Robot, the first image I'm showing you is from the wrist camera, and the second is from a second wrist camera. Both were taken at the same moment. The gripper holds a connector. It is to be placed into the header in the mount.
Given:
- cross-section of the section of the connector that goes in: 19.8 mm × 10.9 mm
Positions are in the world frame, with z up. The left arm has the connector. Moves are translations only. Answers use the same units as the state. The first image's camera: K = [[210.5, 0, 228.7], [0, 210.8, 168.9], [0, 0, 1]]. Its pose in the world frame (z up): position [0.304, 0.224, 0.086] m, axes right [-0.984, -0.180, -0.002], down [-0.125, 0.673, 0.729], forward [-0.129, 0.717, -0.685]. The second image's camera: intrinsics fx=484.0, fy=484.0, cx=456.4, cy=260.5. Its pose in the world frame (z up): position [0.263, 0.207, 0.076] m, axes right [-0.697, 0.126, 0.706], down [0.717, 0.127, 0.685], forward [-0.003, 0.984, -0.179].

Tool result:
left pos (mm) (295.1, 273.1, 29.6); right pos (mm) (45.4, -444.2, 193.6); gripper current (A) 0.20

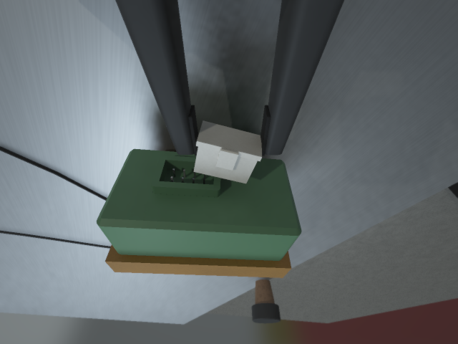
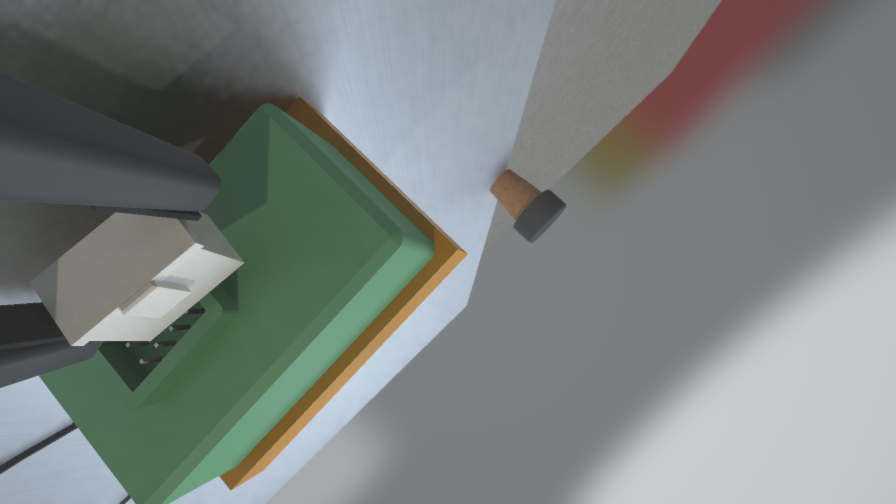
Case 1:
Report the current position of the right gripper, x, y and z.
(45.4, -444.2, 193.6)
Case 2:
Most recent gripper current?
0.20 A
